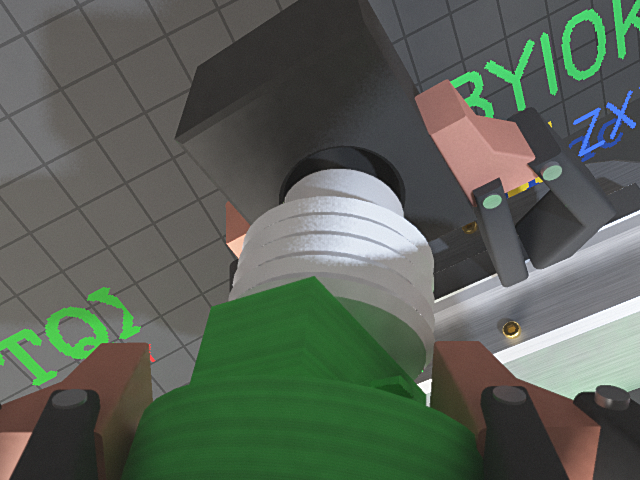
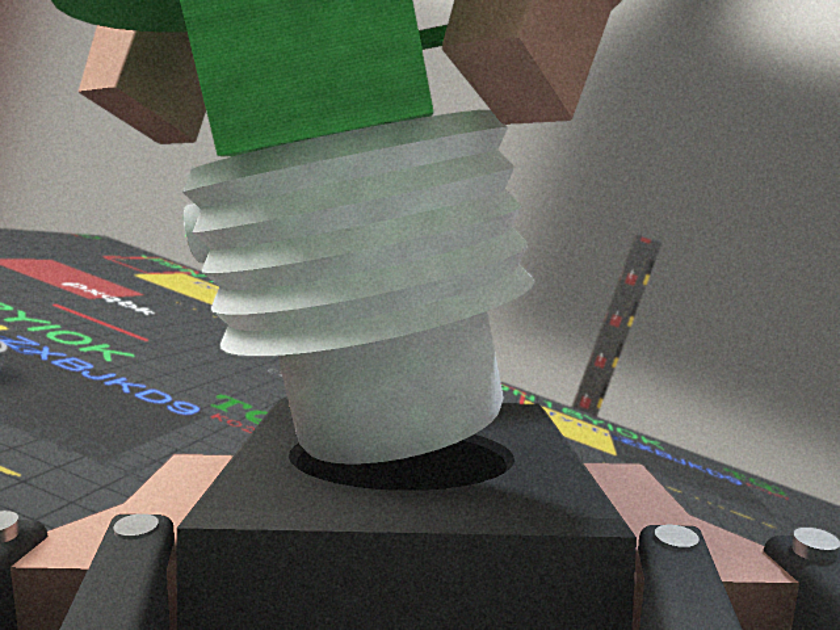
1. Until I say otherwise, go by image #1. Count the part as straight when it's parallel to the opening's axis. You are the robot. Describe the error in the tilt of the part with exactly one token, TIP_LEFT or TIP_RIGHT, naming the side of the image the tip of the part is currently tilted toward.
TIP_RIGHT

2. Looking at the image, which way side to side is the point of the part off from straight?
Right

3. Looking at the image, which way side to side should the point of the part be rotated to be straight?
Left

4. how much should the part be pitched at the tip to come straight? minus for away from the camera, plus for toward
-9°
